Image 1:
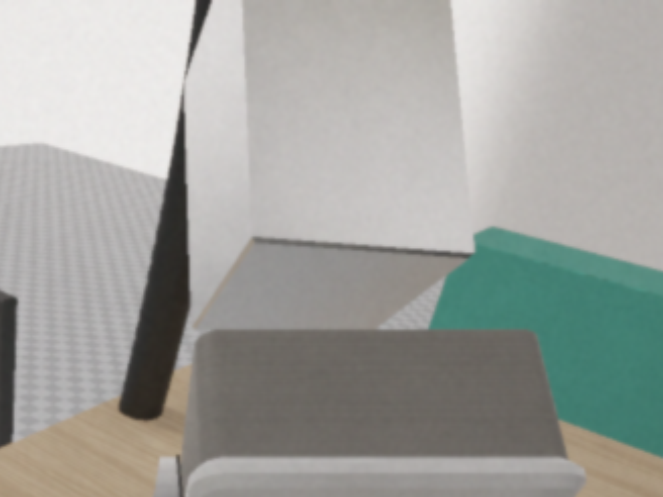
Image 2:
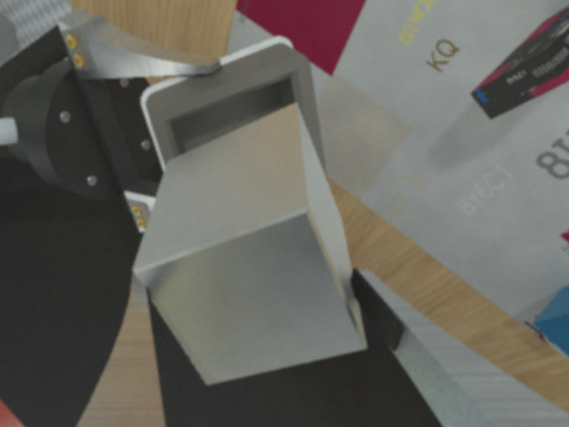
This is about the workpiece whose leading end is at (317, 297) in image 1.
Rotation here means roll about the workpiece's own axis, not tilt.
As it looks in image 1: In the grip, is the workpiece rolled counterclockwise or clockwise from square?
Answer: clockwise

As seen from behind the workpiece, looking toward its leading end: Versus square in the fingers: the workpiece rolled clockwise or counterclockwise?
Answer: counterclockwise
